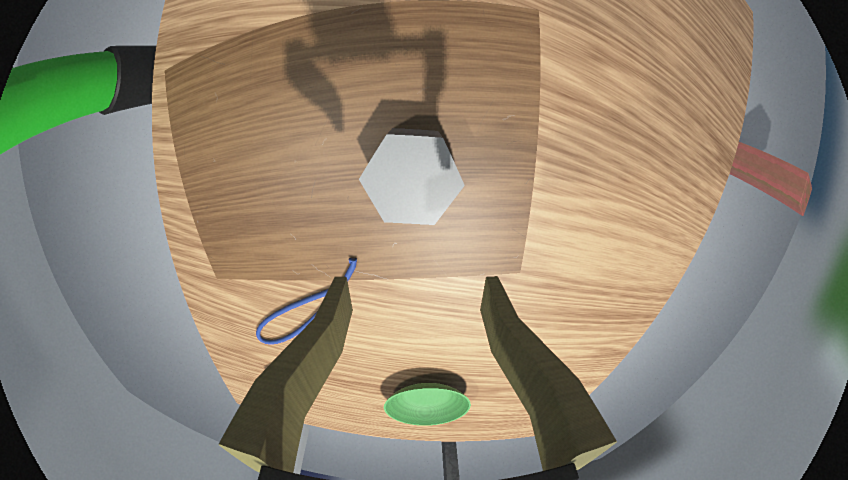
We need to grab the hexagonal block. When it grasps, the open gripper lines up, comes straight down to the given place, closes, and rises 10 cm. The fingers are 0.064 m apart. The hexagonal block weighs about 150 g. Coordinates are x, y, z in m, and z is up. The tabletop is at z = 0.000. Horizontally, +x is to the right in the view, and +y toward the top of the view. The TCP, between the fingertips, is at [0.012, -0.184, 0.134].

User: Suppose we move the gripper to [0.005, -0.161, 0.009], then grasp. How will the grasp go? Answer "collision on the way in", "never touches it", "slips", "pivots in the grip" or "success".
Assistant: collision on the way in

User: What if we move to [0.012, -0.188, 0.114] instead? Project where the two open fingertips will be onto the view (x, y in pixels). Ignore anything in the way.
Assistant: [358, 277] and [474, 277]

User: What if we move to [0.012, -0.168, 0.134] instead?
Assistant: [345, 268] and [486, 268]
